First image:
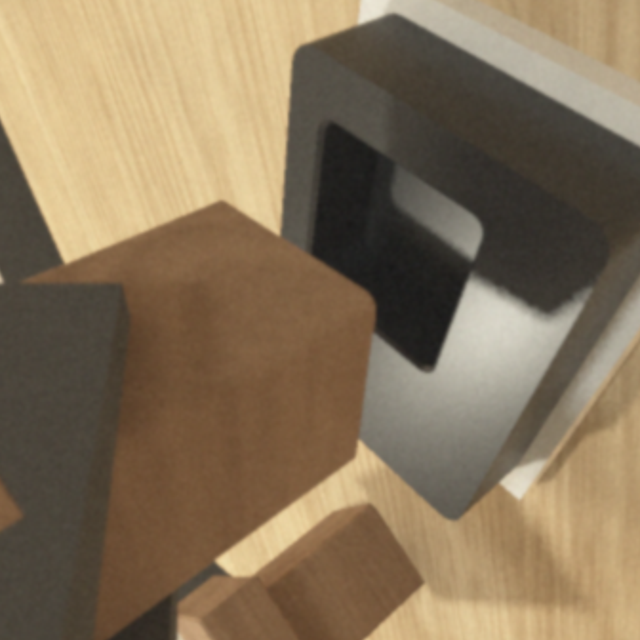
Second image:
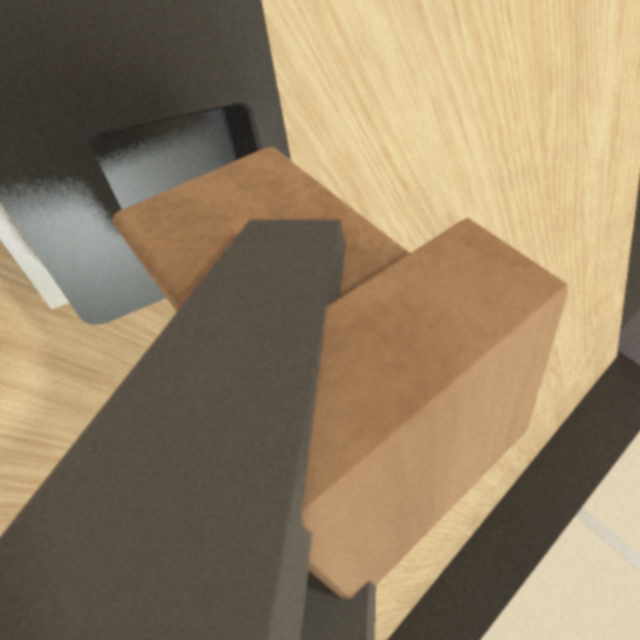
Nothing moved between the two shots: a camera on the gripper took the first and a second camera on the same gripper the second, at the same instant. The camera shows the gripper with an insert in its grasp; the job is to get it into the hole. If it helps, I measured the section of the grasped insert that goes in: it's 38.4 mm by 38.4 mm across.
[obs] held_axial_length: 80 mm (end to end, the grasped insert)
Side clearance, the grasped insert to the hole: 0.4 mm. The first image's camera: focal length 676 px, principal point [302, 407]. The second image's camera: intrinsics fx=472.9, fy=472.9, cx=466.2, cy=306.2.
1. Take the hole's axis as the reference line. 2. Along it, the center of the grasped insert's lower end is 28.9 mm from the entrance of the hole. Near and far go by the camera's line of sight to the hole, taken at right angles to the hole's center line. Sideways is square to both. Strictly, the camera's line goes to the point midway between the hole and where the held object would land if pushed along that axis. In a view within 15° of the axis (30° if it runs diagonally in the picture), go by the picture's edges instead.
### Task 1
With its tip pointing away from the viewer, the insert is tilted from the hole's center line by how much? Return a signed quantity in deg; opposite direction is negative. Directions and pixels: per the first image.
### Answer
2
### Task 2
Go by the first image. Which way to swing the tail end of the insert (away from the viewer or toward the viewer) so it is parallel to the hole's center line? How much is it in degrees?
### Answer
away, 2°
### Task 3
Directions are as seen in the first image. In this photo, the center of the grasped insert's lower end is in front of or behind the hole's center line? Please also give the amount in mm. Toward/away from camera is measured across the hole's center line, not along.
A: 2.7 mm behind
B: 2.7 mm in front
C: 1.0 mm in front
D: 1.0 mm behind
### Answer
B
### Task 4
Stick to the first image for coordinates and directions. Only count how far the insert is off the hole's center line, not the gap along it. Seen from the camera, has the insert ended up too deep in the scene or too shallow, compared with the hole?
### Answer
Too shallow
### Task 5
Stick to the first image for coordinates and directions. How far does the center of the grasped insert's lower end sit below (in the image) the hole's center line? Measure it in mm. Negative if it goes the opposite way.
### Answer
4.3
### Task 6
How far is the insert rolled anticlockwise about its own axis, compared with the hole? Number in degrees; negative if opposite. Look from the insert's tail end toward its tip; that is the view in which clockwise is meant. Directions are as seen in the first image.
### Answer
7
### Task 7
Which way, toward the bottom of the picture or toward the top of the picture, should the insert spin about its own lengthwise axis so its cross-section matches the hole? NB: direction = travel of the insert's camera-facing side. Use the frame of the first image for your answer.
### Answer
down
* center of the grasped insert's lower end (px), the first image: [288, 334]
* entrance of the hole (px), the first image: [378, 254]
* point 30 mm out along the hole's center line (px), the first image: [265, 320]
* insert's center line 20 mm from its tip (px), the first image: [197, 385]
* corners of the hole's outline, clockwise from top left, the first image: [322, 118], [482, 226], [428, 374], [305, 273]
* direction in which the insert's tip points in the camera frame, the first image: [0.74, -0.47, 0.48]
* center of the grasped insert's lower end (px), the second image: [230, 241]
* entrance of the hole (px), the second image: [199, 188]
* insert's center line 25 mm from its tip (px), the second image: [284, 295]
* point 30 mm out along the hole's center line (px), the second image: [251, 236]
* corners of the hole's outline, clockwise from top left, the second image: [89, 140], [248, 104], [275, 221], [151, 269]
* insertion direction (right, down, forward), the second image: [-0.71, -0.53, 0.46]
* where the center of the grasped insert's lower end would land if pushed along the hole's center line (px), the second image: [180, 193]
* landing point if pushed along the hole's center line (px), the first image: [396, 268]
